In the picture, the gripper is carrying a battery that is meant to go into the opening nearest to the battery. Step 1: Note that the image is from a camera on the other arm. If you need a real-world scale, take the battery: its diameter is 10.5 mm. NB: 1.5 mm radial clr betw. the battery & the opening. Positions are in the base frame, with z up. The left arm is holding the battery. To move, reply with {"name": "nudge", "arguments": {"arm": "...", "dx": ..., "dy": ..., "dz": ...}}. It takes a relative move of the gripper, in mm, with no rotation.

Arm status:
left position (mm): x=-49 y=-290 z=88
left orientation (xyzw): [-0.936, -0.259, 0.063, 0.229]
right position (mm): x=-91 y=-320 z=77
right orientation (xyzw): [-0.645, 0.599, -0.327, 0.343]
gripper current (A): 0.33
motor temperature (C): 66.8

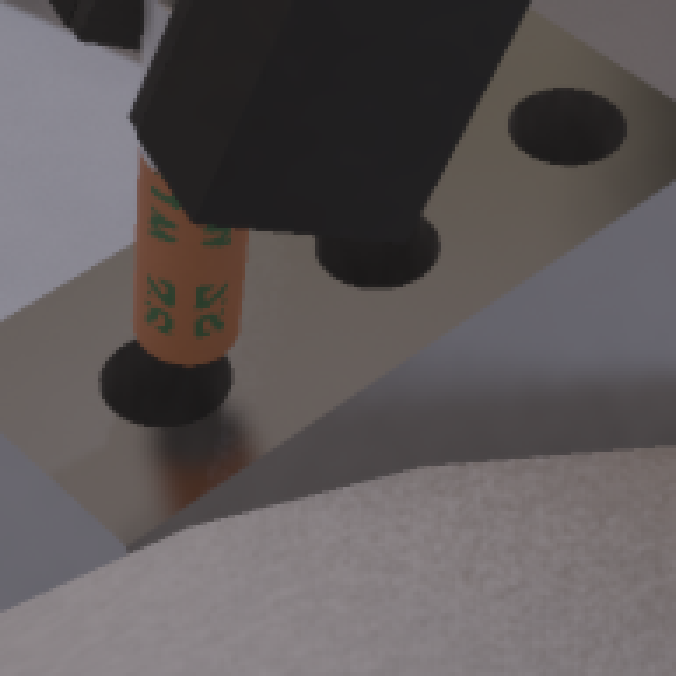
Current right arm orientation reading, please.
[-0.645, 0.599, -0.327, 0.343]
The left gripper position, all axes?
x=-49 y=-290 z=88
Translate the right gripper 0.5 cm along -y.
{"name": "nudge", "arguments": {"arm": "right", "dx": 0, "dy": -5, "dz": 0}}
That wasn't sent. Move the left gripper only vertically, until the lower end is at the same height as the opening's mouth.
{"name": "nudge", "arguments": {"arm": "left", "dx": 0, "dy": 0, "dz": -8}}
